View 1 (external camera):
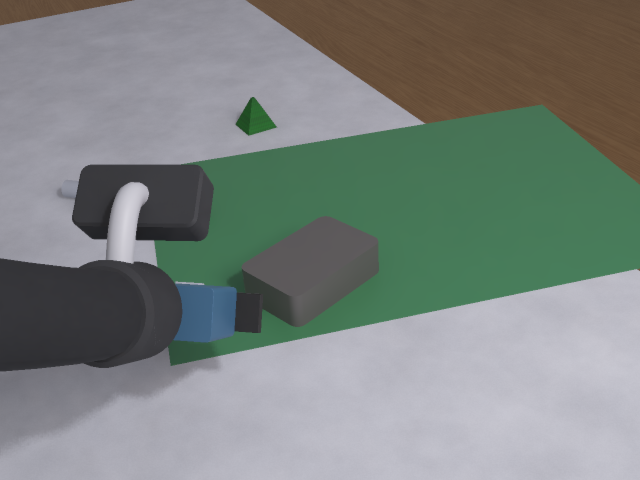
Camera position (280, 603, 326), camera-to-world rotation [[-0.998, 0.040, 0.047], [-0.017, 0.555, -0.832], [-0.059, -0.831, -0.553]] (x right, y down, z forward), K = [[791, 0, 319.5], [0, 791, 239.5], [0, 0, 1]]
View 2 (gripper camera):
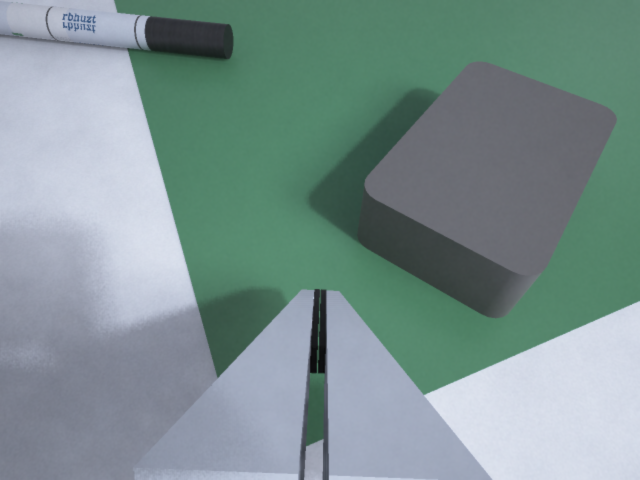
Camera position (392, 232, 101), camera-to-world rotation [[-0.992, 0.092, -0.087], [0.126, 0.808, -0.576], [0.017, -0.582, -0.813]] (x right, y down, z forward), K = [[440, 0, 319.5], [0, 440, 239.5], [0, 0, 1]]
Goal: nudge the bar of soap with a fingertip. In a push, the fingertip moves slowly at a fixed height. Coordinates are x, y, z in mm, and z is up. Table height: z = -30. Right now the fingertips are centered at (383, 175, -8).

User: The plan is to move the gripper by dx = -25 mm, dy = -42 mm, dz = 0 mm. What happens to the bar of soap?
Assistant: It slides, and turns clockwise by about 10° (seen from above).

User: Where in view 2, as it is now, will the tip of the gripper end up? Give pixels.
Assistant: (378, 182)

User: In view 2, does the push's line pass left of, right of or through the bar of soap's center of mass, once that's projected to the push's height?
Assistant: Left of it

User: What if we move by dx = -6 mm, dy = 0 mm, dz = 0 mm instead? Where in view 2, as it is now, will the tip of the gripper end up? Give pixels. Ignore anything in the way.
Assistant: (341, 297)

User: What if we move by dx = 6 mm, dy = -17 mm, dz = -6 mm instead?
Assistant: (293, 264)

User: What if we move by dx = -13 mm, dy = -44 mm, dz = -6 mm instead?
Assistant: (341, 192)

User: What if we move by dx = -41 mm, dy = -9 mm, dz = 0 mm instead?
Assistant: (452, 259)

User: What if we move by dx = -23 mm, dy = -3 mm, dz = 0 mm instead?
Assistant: (399, 282)

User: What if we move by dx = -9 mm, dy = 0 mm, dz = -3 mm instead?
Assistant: (351, 301)
